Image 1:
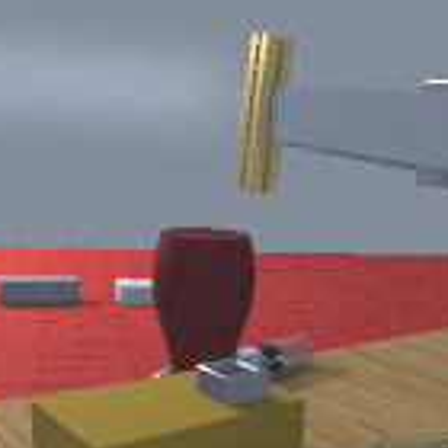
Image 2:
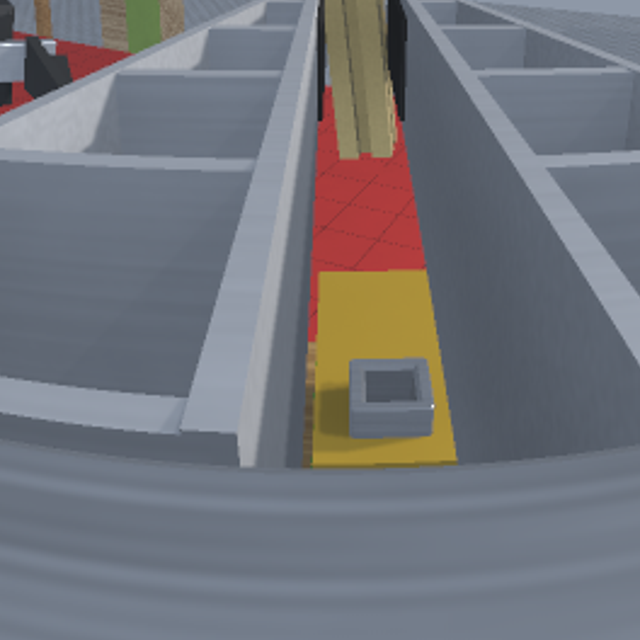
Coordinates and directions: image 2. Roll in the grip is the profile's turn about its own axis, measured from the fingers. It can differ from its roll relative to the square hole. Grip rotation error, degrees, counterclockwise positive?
-10°
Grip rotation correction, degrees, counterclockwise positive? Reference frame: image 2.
+10°
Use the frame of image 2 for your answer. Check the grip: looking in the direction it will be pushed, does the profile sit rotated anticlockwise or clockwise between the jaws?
It sits rotated clockwise between the jaws.
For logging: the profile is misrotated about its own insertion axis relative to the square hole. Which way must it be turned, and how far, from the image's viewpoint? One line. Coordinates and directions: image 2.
counterclockwise 10 degrees
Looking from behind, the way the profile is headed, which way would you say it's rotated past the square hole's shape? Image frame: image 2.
Clockwise.
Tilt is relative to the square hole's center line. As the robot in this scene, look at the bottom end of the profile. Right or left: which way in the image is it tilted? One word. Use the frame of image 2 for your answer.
right
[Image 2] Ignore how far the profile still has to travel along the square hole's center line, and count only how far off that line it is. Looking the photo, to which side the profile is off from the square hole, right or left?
Left
